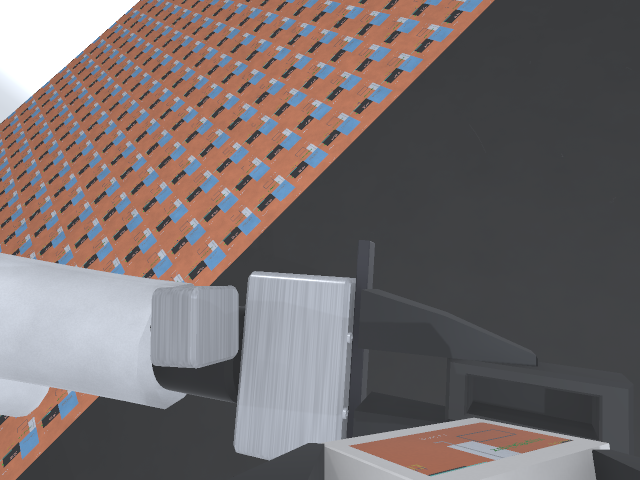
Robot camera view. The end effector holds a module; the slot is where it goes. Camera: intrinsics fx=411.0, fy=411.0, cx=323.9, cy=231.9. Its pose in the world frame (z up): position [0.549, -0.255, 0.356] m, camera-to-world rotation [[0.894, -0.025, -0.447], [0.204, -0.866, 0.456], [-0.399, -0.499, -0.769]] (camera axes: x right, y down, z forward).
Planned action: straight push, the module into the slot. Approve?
No. Swing the module's back end 32° right and 3° toward the bottom of the picture, pivoting on its leading end. Twist it 9° clockwise, as seen from its back end. Move the module 1.8 mm left and 6.1 mm toward the top of the picture. Then push it straight in.
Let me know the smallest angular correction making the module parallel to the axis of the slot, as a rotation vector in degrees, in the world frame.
[2, 30, 13]
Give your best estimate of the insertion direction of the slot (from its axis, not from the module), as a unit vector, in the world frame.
[0.00, 0.39, -0.92]
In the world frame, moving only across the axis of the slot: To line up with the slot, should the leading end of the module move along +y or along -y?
+y
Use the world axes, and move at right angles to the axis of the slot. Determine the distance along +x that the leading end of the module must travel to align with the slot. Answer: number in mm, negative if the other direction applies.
-2.0
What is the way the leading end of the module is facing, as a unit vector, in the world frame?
[0.53, 0.30, -0.79]
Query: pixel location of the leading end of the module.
(535, 452)
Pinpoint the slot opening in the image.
(528, 406)
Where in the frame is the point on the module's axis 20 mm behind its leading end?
(495, 463)
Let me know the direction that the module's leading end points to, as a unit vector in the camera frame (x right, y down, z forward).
[0.85, 0.12, 0.51]
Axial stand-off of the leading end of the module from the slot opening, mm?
Can't tell exactly from nearly end-on: about 27 to 47 mm. A look from the side would help.
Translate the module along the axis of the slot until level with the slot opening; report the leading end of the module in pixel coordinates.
(535, 423)
